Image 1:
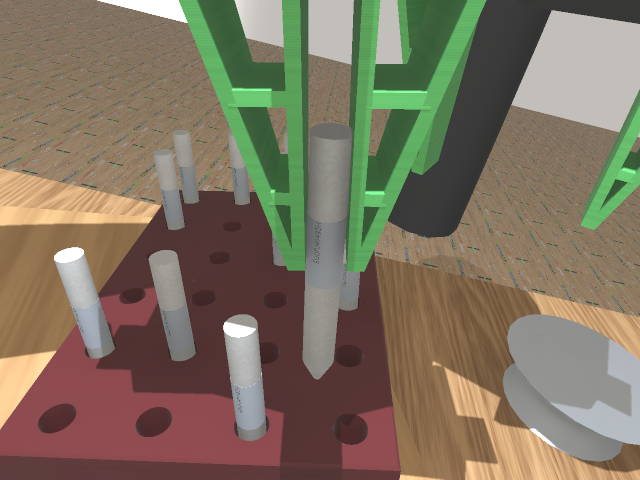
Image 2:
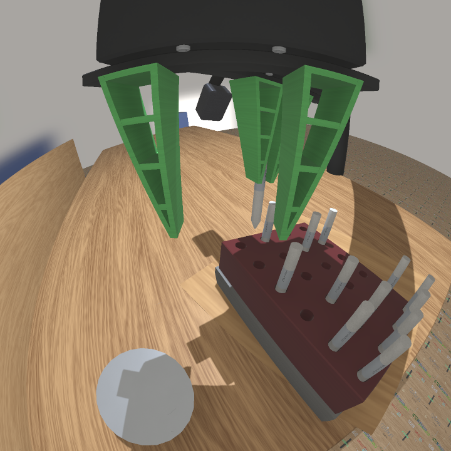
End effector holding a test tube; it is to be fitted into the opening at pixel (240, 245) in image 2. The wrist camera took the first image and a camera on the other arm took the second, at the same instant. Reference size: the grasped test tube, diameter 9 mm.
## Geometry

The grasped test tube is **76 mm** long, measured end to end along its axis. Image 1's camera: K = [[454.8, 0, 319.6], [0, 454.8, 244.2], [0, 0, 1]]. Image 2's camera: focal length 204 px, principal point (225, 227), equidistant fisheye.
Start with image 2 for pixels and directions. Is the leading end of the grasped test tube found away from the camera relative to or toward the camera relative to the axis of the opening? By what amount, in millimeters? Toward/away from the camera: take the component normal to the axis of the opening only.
4.4 mm away
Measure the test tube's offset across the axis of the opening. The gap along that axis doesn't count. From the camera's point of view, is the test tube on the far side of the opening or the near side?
The far side
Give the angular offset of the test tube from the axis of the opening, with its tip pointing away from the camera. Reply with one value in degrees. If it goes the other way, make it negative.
-1.0
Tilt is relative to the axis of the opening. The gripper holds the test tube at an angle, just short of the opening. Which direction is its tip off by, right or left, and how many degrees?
Right, 3.6 degrees
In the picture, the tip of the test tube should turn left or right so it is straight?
left
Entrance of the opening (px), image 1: (350, 428)
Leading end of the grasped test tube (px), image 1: (317, 376)
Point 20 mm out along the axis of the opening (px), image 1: (353, 385)
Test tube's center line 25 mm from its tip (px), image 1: (320, 315)
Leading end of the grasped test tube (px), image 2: (254, 227)
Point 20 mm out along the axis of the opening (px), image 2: (243, 228)
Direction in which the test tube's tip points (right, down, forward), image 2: [-0.04, 0.87, 0.49]
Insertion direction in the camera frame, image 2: [-0.10, 0.85, 0.51]
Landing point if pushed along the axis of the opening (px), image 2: (251, 244)
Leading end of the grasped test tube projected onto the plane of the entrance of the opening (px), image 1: (316, 418)
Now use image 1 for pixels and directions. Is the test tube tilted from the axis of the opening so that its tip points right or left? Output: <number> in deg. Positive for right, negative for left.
-2.3
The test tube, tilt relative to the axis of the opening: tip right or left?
Left
